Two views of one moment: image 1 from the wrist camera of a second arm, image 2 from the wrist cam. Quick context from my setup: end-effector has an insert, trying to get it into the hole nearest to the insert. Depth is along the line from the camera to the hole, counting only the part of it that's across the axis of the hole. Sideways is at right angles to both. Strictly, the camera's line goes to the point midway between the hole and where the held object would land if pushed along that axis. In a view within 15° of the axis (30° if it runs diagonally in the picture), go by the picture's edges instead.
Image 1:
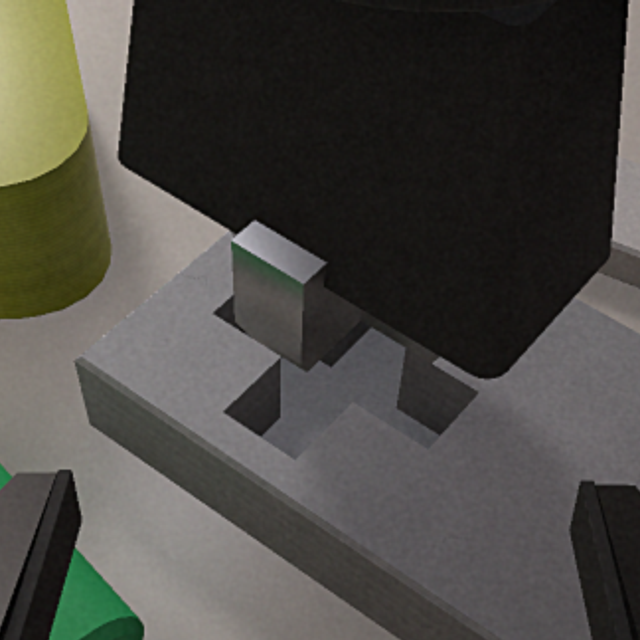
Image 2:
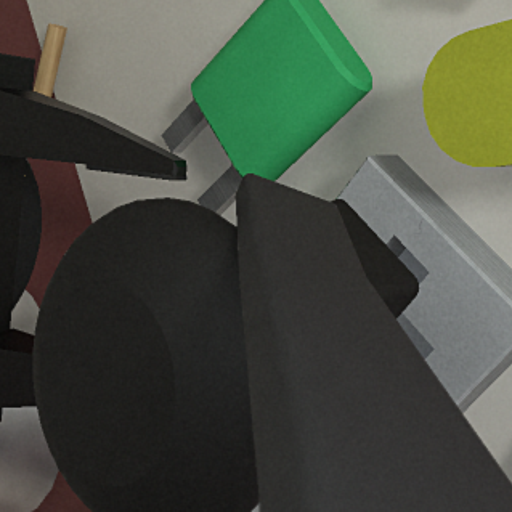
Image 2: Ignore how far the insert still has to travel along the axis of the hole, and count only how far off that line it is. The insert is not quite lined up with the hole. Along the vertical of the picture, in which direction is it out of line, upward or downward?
Downward
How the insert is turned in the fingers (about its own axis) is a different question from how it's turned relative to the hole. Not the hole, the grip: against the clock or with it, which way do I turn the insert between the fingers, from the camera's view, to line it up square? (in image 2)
against
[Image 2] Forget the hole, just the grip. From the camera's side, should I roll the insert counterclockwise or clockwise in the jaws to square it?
counterclockwise
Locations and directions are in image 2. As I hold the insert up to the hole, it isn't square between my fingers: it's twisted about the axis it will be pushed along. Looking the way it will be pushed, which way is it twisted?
Clockwise
